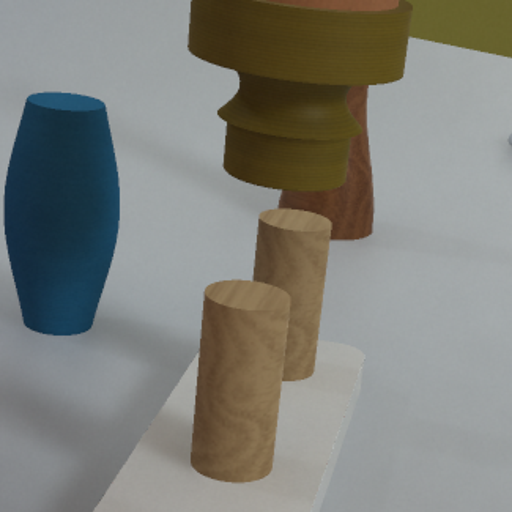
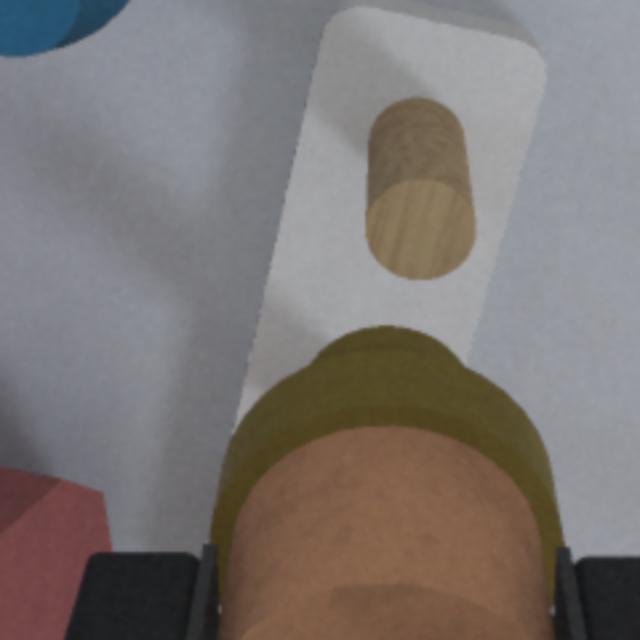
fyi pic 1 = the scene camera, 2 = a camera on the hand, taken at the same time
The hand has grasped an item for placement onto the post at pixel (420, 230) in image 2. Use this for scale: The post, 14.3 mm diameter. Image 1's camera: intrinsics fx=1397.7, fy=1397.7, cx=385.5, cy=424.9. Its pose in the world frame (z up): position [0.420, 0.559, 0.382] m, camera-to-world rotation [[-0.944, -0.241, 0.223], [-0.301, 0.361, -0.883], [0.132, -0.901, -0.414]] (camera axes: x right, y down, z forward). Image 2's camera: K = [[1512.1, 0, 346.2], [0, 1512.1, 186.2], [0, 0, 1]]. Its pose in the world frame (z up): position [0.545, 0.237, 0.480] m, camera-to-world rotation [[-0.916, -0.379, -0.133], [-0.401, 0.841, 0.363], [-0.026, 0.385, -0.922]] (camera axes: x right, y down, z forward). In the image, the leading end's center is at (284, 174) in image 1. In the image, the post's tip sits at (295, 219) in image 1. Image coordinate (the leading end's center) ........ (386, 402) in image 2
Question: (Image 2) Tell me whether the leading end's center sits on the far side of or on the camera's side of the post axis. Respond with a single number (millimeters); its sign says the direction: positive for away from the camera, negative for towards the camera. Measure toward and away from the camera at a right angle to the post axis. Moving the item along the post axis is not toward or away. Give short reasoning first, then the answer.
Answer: Image 2: leading end at (386, 402), post at (420, 230)
Image 1: leading end at (284, 174), post at (295, 219)
Let g be the gap along the axis, d the offset away from image 2's camera, and s the offset to the right in image 2
s ≈ -4.8 mm
In image 2 it looks 21.3 mm out along the axis: 0.41 g + 0.91 d + 0.03 s = 21.3
In image 1 it looks 7.9 mm out along the axis: 0.96 g - 0.28 d + 0.03 s = 7.9
Solving: g = 13.5 mm, d = 17.5 mm
So: +17.5
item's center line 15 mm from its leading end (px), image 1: (293, 90)
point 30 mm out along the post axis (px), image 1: (312, 65)
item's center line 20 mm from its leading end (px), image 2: (386, 494)
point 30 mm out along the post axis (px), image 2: (426, 342)
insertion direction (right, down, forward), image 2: [0.03, -0.39, 0.92]
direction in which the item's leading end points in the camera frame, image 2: [0.03, -0.39, 0.92]
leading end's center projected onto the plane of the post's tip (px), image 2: (386, 350)
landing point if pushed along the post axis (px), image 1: (277, 245)

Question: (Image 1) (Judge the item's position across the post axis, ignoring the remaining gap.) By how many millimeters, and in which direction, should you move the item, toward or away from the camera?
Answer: 17.8 mm away from the camera

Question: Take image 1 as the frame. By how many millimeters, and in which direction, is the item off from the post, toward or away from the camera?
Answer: 17.8 mm toward the camera
